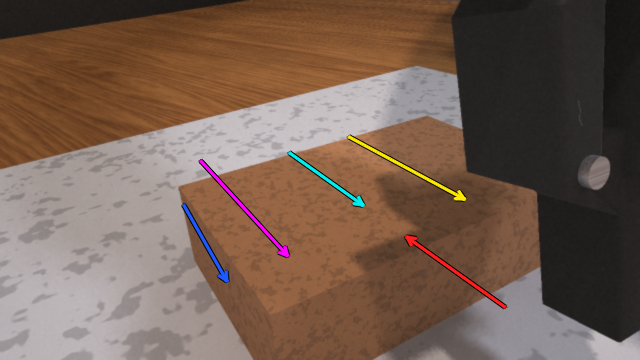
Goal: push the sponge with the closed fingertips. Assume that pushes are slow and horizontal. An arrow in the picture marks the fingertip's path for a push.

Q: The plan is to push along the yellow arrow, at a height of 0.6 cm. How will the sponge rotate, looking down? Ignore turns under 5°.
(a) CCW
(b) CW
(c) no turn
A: b
